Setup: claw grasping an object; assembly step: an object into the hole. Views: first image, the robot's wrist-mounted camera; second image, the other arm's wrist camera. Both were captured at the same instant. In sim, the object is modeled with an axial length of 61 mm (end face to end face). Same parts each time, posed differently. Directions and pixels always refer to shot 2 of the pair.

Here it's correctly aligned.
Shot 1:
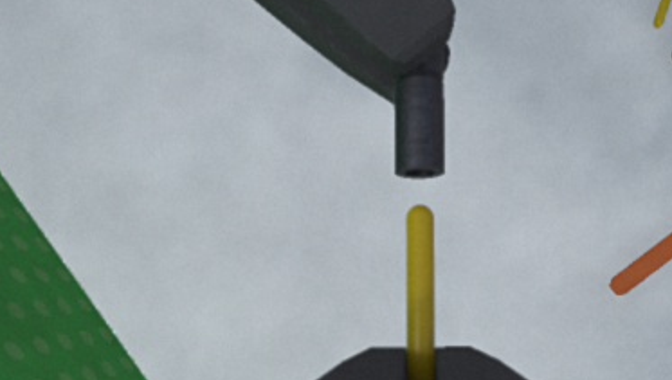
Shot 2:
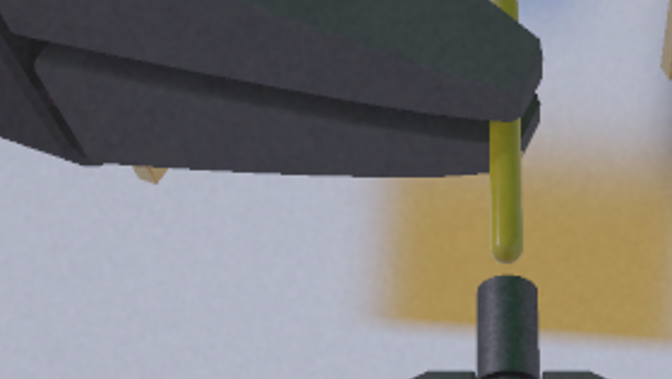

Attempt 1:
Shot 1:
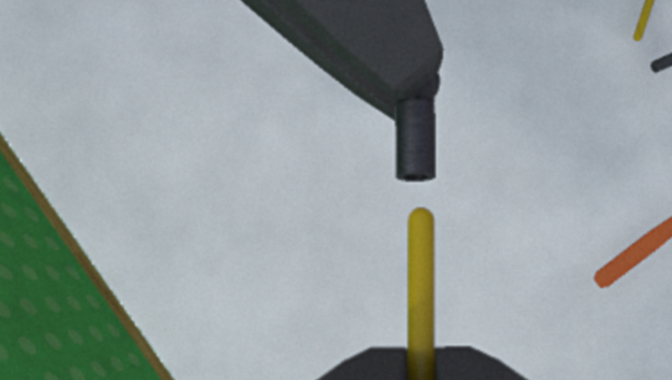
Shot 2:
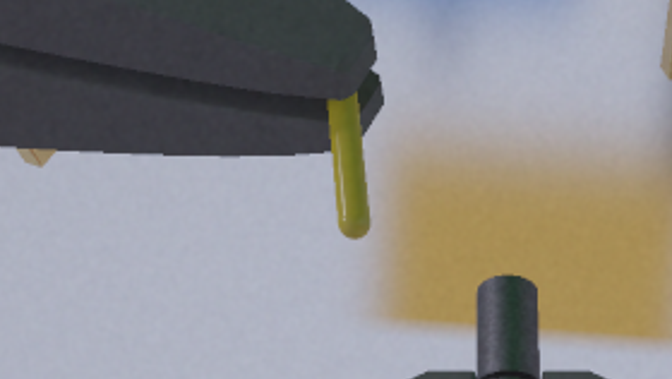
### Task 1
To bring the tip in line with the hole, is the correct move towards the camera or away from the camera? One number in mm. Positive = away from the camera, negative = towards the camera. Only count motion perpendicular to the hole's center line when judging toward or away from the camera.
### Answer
-3.6
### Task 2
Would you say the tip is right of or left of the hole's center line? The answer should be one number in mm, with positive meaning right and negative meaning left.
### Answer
-24.7
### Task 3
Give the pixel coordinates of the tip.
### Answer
(355, 236)
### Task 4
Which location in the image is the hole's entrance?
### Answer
(507, 292)

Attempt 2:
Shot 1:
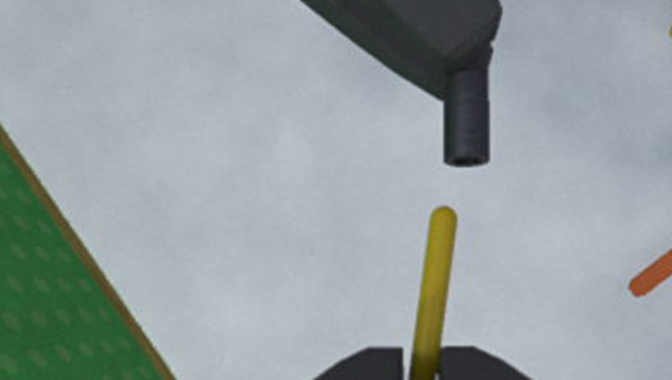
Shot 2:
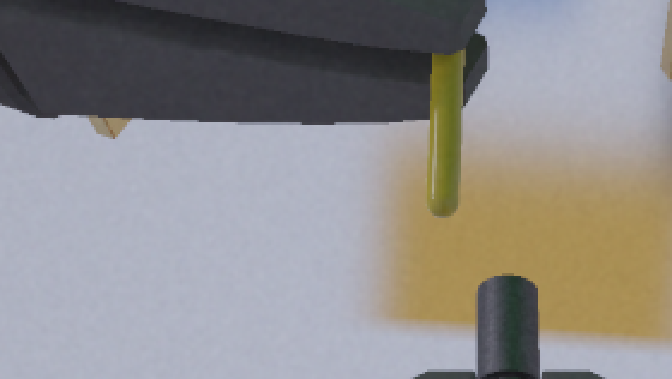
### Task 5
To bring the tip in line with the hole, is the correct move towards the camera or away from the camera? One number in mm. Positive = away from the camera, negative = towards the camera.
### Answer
4.3
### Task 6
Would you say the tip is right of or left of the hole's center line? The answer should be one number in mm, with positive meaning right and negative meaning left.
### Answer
-10.4
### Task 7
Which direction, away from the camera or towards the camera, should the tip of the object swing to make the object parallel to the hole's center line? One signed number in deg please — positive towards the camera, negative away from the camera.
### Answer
8
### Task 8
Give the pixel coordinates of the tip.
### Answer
(442, 215)
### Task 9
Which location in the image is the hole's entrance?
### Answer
(507, 292)
